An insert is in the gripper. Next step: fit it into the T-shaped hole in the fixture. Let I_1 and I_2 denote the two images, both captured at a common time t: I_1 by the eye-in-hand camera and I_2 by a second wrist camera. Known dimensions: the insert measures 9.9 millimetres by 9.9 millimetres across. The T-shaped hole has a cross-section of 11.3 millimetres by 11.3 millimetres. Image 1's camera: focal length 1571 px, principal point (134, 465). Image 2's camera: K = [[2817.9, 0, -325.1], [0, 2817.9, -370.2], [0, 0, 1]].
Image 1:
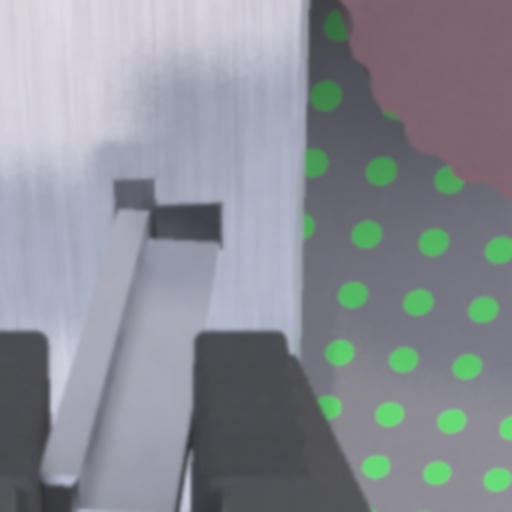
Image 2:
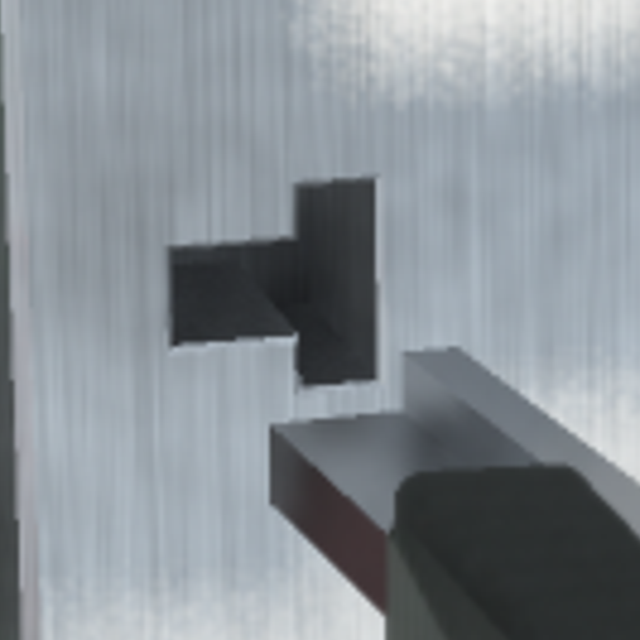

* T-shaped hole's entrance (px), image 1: (168, 230)
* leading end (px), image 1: (169, 256)
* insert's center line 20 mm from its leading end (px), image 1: (146, 359)
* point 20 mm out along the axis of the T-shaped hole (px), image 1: (172, 321)
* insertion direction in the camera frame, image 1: [0.00, -0.56, 0.83]
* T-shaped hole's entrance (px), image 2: (276, 292)
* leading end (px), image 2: (358, 449)
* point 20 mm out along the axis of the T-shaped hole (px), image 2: (407, 447)
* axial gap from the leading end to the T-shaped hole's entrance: 13 mm
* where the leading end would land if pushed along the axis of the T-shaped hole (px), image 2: (279, 350)
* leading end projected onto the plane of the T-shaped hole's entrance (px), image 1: (167, 201)
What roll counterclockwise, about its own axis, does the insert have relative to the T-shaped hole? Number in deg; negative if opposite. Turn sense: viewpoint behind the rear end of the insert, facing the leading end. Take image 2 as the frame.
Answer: -2.1
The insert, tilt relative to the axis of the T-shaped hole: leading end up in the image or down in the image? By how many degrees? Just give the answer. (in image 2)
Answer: down, 0.7°
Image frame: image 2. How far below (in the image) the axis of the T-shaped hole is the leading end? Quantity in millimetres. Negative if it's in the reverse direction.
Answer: 3
